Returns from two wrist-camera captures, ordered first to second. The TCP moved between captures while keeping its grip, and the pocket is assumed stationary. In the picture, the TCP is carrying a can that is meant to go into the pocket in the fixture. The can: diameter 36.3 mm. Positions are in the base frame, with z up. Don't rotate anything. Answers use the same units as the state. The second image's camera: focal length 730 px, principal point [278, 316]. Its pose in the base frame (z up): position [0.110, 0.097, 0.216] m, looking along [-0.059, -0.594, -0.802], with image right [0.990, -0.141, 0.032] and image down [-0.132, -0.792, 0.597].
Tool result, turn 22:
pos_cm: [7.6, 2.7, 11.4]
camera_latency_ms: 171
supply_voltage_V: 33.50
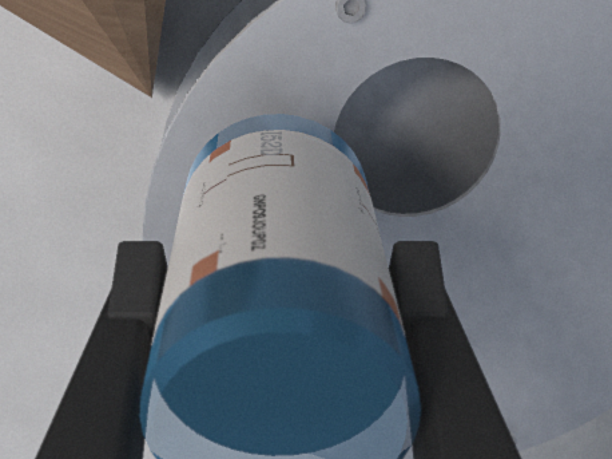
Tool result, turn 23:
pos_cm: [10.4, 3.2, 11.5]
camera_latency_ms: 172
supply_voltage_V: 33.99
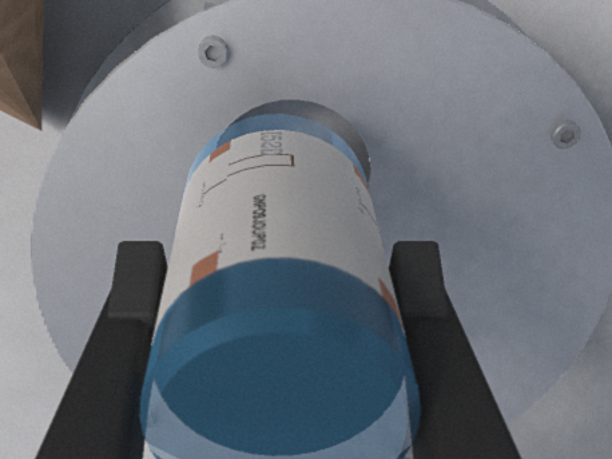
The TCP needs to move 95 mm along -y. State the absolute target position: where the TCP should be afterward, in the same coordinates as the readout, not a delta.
[10.4, -6.3, 11.5]
